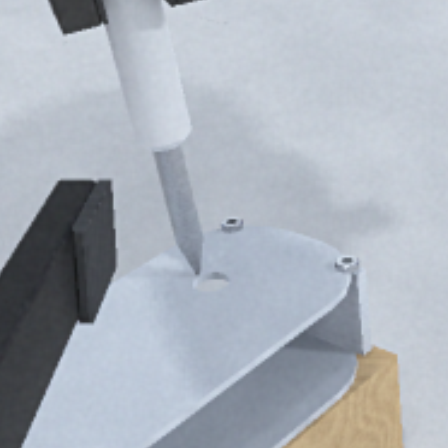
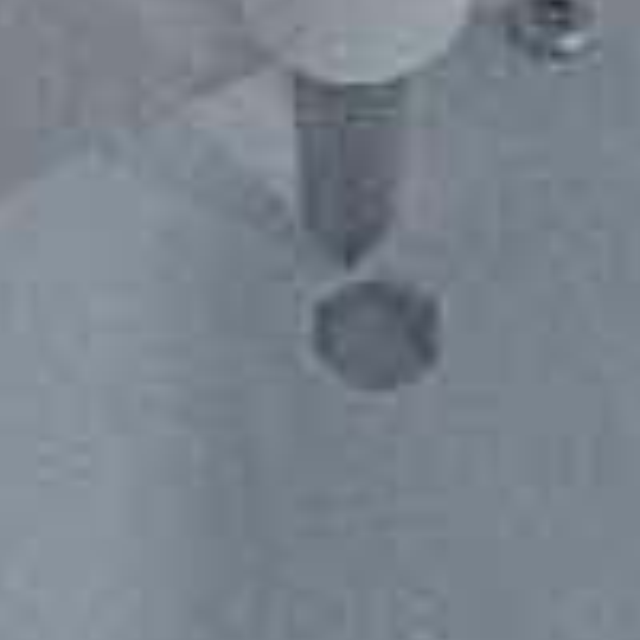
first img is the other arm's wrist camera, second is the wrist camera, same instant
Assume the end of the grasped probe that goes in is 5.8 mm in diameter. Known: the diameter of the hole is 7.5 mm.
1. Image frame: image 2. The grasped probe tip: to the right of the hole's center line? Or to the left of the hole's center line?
Left
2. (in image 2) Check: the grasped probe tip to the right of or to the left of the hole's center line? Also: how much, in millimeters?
Left, 2.7 mm
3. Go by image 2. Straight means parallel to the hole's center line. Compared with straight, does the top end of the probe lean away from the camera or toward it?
toward
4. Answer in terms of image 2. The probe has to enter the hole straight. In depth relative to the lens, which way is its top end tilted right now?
Toward the lens
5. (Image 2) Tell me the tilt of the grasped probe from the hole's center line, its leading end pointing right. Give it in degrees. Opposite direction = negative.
+4.8
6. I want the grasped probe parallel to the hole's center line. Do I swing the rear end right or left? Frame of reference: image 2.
Right
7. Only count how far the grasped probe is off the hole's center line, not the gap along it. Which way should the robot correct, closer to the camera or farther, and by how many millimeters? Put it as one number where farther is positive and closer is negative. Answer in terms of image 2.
-3.4 mm
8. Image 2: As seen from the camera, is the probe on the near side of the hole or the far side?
far
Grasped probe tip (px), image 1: (198, 274)
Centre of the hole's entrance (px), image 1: (211, 282)
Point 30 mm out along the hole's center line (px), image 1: (193, 149)
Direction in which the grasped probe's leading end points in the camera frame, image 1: [0.16, 0.87, 0.46]
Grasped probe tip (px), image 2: (346, 263)
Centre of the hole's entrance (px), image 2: (377, 329)
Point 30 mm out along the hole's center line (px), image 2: (445, 83)
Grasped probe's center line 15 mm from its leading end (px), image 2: (350, 147)
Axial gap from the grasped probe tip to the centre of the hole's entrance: 0.2 mm
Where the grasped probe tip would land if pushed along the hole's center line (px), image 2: (346, 265)
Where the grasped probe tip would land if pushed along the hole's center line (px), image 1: (198, 275)
